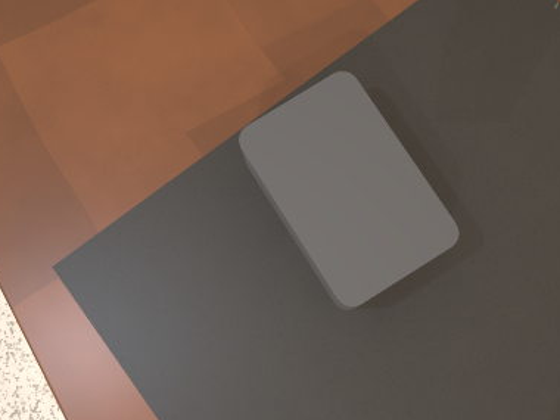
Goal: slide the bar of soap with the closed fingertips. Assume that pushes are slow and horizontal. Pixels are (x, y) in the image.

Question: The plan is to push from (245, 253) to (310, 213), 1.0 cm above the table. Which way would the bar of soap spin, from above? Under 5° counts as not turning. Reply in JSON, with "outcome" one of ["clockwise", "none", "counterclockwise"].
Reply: {"outcome": "none"}
